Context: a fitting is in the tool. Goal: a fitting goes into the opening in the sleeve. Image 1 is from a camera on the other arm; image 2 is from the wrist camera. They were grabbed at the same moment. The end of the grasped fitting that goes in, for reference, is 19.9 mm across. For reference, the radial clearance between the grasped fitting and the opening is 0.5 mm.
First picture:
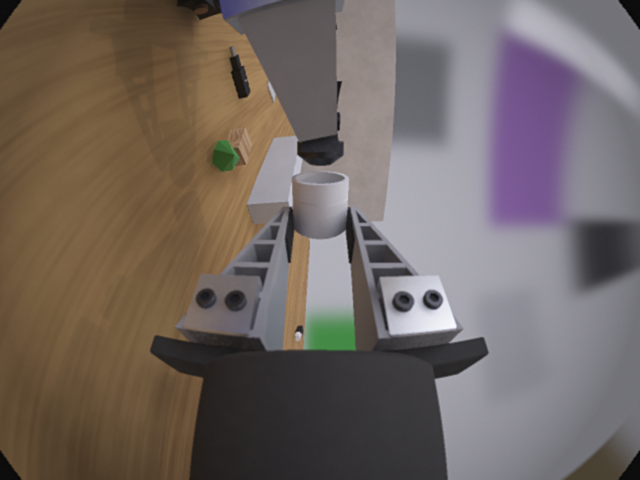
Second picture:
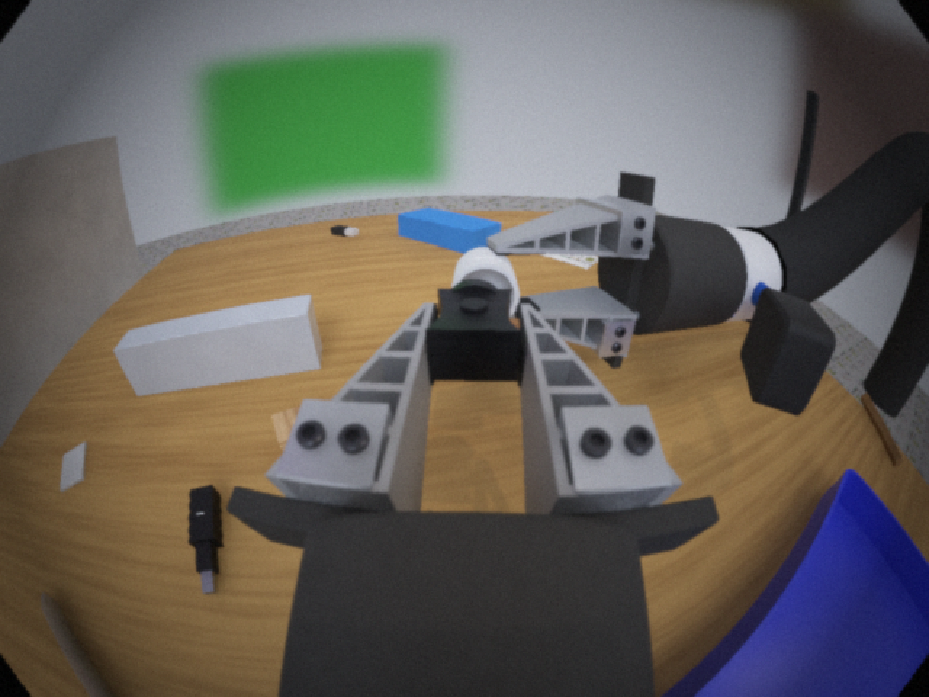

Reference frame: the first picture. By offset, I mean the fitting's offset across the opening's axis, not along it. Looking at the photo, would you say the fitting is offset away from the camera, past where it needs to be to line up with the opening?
Yes

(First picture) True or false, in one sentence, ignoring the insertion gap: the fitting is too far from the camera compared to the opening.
True, it is too far from the camera.
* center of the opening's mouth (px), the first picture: (320, 177)
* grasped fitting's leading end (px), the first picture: (320, 163)
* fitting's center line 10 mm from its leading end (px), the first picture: (320, 141)
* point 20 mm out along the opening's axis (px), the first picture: (320, 130)
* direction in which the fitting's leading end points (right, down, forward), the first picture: [-0.01, 0.87, 0.49]
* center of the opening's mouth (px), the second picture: (485, 296)
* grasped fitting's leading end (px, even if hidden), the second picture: (474, 302)
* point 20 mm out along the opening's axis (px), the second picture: (486, 322)
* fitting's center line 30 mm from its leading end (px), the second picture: (473, 347)
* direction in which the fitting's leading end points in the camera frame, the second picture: [0.04, -0.51, 0.86]
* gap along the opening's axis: 5 mm
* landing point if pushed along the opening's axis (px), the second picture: (474, 296)
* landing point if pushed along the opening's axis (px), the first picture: (320, 175)
